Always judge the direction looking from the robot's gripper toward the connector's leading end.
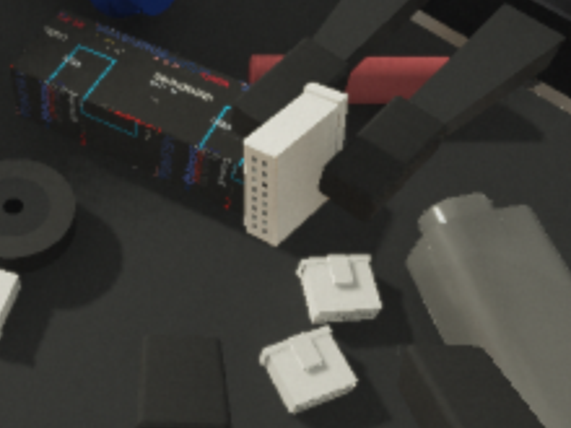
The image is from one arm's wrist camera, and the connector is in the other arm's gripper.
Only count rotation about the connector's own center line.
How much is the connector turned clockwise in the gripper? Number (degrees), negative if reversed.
15
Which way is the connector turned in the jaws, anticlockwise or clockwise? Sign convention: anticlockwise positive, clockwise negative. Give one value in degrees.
-15
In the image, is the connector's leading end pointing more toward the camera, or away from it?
Toward
